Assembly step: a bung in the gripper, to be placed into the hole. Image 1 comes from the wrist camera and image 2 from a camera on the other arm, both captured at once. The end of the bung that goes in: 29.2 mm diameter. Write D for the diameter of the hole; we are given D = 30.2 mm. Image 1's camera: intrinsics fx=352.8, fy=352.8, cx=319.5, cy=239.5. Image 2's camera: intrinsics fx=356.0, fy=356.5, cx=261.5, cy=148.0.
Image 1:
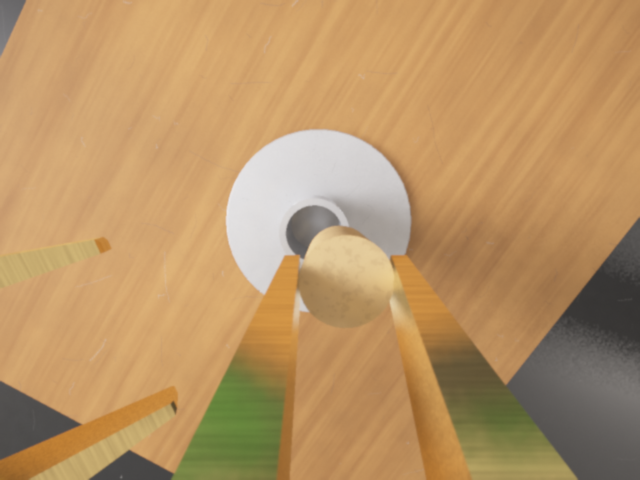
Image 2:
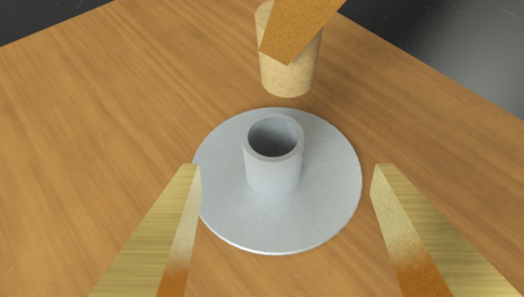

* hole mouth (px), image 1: x=314, y=233
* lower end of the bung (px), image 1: x=339, y=257
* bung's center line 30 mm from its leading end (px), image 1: x=344, y=276
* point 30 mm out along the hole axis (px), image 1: x=313, y=243
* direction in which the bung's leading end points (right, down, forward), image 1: [0.00, -0.17, 0.99]
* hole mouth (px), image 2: x=272, y=136
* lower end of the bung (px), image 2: x=287, y=78
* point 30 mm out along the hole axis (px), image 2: x=272, y=100
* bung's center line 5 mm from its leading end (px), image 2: x=287, y=71
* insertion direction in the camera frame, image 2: [0.03, 0.59, 0.80]
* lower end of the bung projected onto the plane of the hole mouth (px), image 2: x=286, y=124
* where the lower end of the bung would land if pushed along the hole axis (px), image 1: x=336, y=242
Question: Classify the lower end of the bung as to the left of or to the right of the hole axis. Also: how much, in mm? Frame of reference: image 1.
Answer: right, 11 mm
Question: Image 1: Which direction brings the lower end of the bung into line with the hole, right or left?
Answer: left
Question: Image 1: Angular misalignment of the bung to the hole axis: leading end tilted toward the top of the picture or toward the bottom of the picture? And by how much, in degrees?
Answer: 0 degrees
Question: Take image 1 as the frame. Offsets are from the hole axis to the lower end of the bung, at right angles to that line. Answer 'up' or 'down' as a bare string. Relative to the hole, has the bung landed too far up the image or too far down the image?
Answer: down
